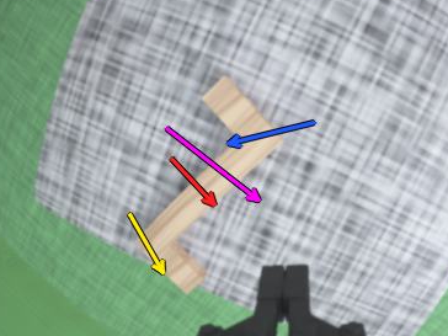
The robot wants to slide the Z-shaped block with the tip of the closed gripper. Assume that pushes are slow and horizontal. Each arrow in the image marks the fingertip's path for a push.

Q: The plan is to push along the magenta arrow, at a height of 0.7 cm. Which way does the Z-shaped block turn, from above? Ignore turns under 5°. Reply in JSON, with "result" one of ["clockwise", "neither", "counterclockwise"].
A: {"result": "clockwise"}
